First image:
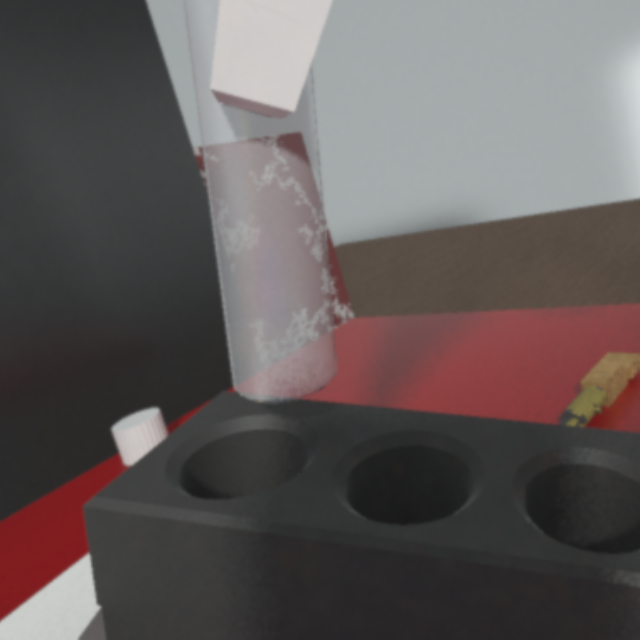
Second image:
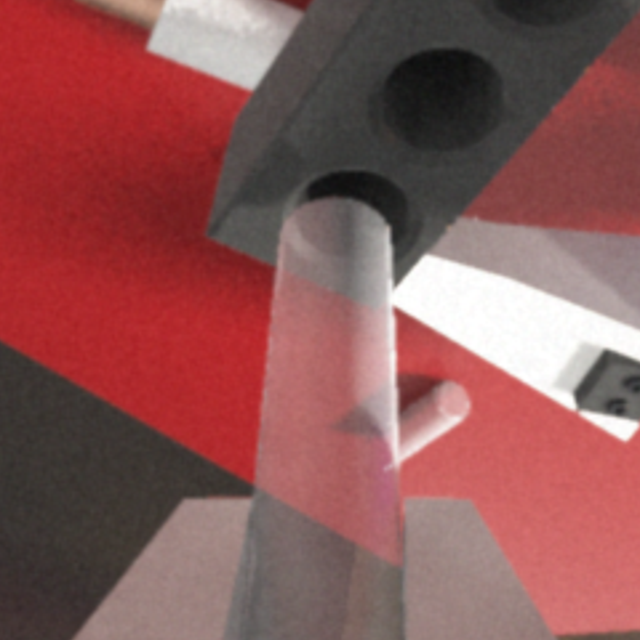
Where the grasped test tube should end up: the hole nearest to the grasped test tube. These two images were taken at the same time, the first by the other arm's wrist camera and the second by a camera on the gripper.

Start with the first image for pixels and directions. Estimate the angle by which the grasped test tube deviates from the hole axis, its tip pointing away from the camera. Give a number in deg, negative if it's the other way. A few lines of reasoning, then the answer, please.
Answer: Tip at (287, 379)
30 mm back along its center line: (269, 209)
If it were straight, that would be at (277, 208)
The difference has a component of 0.8 px towards the camera
At about 1.0 px/mm, that's 0.8 / 1.0 = 0.8 mm
Its tail end leans asin(0.8 / 30) = 2° that way, so its tip points away from the camera
Answer: 2

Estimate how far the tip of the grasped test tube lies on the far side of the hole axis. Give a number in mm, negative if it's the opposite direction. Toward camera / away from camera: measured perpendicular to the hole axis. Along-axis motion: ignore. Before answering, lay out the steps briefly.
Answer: The first image: tip at (287, 379), hole at (245, 451)
The second image: tip at (335, 234), hole at (352, 222)
Let g be the gap along the axis, d the offset away from the first image's camera, and s the offset to the right in the first image
s ≈ 7.4 mm
In the first image it looks 10.4 mm out along the axis: 0.86 g + 0.51 d - 0.02 s = 10.4
In the second image it looks -2.7 mm across the axis (right is positive): -1.0 d - 0.02 s = -2.7
Solving: g = 10.8 mm, d = 2.6 mm
Answer: 2.6

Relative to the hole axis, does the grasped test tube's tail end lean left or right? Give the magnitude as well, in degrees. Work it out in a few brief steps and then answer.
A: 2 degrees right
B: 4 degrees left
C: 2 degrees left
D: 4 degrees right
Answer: Tip at (287, 379)
30 mm back along its center line: (269, 209)
If it were straight, that would be at (277, 208)
The difference has a component of 8.7 px left
At about 6.5 px/mm, that's 8.7 / 6.5 = 1.3 mm
Its tail end leans asin(1.3 / 30) = 2° that way, so its tip points right
Answer: C
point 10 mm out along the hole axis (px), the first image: (241, 397)
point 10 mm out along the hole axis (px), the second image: (350, 264)
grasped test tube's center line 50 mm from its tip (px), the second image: (324, 559)
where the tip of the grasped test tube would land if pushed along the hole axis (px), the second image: (338, 189)
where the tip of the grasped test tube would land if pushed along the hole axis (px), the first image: (290, 436)

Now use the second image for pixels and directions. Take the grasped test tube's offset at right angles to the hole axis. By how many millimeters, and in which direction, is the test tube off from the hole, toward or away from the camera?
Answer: 7.3 mm toward the camera

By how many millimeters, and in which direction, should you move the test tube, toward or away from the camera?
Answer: 7.3 mm away from the camera
